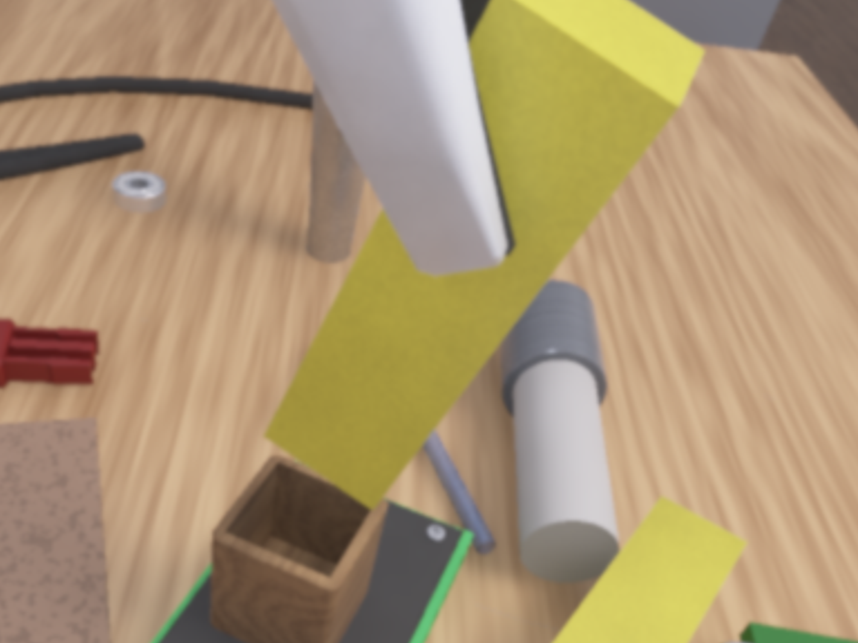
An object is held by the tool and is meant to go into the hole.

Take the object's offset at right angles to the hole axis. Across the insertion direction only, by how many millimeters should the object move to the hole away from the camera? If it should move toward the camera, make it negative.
+2.0 mm

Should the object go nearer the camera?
No

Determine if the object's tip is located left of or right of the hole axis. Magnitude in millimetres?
right, 5.1 mm

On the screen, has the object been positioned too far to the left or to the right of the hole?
It has been positioned too far to the right.

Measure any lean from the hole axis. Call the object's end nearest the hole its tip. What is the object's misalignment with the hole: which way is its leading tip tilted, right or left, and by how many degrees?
Left, 16.6 degrees

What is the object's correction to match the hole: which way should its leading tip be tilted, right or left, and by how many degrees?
Right, 16.6 degrees

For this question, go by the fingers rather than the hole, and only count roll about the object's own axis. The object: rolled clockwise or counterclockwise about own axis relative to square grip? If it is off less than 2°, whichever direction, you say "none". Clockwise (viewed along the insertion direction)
none

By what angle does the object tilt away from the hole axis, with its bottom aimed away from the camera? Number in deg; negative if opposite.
3.5

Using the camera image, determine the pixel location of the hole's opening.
[302, 516]

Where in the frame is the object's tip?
[344, 436]

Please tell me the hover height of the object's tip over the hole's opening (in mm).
22.9 mm

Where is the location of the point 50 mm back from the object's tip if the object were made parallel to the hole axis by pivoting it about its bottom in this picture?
[396, 130]

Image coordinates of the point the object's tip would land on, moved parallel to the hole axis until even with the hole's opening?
[328, 528]

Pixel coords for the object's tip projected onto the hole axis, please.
[314, 423]

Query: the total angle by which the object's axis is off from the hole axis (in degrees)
16.9°
